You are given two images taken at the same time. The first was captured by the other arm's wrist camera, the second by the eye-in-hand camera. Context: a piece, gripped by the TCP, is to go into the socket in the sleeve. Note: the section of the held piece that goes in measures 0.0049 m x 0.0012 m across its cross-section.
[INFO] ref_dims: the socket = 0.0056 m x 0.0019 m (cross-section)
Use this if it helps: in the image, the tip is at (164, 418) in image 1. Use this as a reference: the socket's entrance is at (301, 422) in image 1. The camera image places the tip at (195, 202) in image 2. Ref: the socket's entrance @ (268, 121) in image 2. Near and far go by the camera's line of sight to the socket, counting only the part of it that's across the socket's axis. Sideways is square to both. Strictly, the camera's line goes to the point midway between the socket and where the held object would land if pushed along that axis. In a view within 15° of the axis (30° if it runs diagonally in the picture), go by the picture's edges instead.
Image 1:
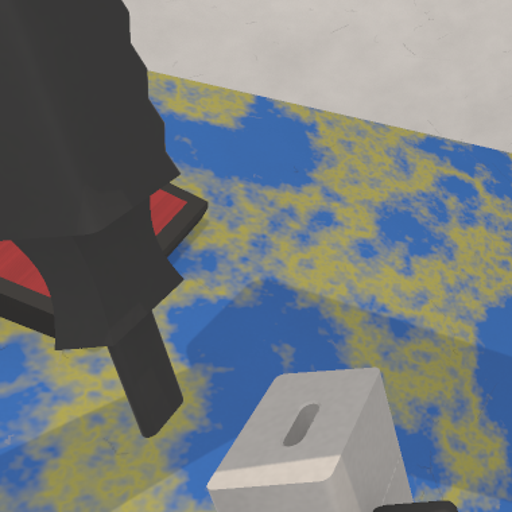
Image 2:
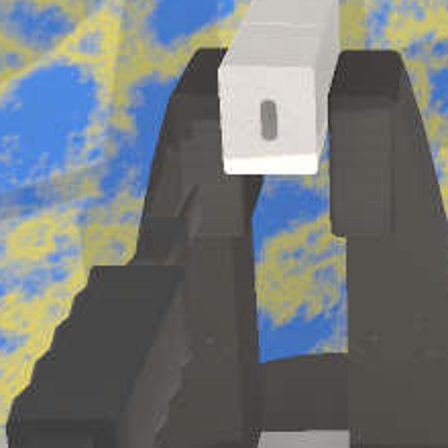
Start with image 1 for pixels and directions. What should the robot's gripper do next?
Tilt the piece's rear end 3° nearer to the camera, pivoting on its tip. Move the piece 10 mm to the right and 1 mm further from the camera. Then guide it straight in.
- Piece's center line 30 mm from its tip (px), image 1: (42, 94)
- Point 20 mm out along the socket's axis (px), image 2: (235, 215)
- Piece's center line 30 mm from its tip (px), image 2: (112, 373)
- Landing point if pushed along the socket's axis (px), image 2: (210, 167)
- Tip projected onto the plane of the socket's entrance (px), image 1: (190, 482)

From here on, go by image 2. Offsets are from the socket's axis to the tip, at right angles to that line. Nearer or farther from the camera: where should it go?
nearer

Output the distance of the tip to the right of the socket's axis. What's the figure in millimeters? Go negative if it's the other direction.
-5

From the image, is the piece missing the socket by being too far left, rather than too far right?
Yes
